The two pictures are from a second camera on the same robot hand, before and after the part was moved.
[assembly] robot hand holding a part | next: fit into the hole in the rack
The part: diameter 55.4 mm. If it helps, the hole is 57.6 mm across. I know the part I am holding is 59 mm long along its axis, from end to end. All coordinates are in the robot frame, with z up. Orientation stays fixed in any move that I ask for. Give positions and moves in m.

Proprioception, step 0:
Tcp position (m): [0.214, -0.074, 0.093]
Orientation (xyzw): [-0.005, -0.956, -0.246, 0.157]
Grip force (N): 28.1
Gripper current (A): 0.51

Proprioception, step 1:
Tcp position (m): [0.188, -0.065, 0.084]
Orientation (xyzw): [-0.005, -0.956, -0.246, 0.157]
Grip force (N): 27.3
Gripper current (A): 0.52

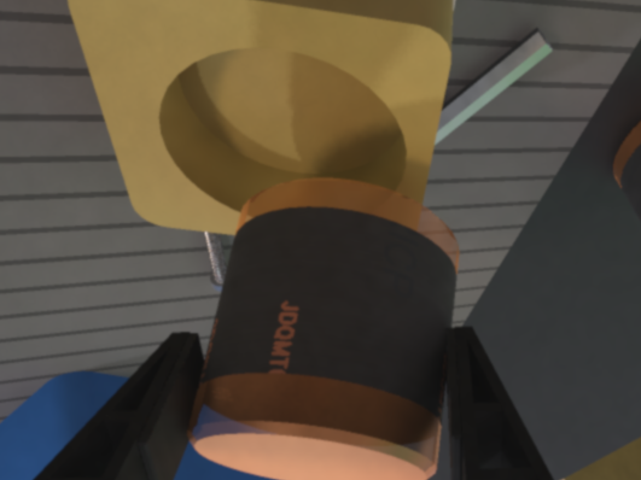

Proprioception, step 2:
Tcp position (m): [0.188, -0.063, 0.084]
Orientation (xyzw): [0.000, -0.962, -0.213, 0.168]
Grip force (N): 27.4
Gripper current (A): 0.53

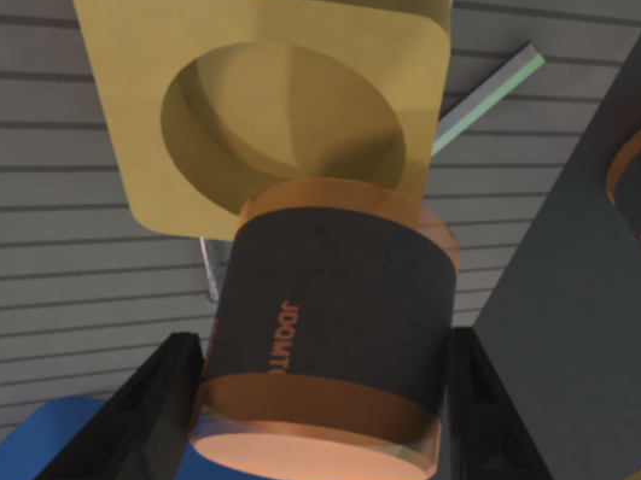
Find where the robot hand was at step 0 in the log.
[0.214, -0.074, 0.093]
